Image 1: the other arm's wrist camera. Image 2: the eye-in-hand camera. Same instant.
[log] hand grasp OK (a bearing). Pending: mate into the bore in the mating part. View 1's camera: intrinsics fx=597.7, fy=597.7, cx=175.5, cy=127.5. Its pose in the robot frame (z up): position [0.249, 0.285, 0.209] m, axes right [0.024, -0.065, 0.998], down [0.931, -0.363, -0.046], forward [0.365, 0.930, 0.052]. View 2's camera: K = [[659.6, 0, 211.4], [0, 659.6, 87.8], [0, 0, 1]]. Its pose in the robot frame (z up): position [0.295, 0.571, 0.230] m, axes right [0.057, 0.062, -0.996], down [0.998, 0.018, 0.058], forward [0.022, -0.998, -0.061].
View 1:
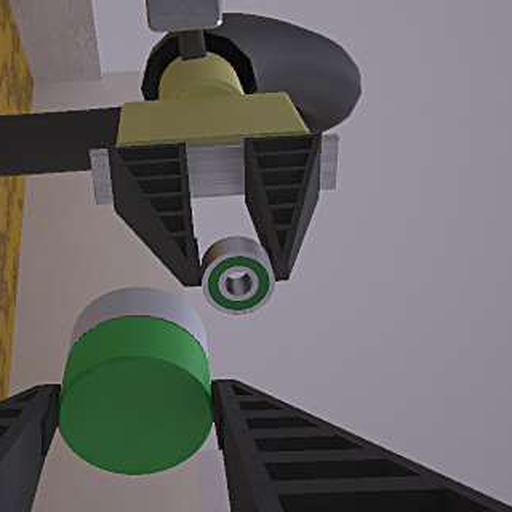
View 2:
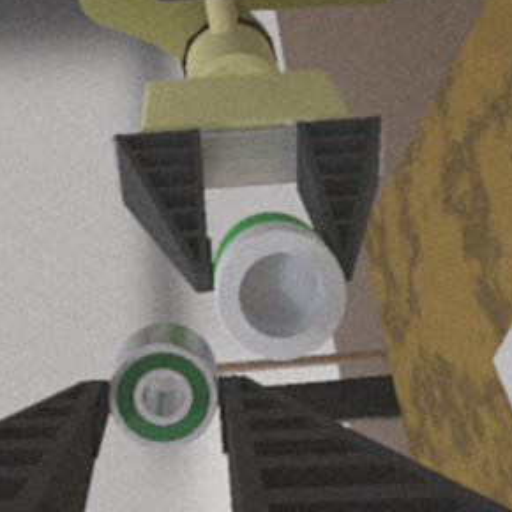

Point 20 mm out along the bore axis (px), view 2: (292, 325)
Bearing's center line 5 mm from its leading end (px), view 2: (164, 385)
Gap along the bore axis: 2.88 cm
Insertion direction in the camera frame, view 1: [0.03, 0.36, -0.93]
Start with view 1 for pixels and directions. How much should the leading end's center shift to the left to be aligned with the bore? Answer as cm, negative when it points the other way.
2.82
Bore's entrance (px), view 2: (281, 295)
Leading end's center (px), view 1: (238, 283)
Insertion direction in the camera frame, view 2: [-0.02, -0.02, 1.00]
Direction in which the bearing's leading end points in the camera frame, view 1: [0.02, 0.31, -0.95]
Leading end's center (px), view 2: (165, 372)
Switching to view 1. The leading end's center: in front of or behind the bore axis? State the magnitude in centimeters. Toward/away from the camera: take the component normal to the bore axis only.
Behind, 0.63 cm
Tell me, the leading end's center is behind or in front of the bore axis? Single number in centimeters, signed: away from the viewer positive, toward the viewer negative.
0.63
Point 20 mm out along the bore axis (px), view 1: (141, 292)
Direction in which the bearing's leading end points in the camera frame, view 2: [-0.02, -0.08, 1.00]
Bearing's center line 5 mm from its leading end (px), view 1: (236, 274)
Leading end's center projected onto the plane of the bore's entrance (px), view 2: (171, 321)
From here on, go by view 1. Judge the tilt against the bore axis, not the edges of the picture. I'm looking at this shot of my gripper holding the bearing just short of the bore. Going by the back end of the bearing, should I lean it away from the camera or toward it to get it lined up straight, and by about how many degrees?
Toward the camera, 3°
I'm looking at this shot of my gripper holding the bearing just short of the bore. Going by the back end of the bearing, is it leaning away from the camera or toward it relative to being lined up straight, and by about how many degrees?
Away from the camera, 3°
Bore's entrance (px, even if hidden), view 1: (139, 341)
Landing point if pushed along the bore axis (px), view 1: (252, 352)
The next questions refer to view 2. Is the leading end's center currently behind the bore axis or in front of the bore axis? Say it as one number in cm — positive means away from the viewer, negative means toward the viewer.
0.28
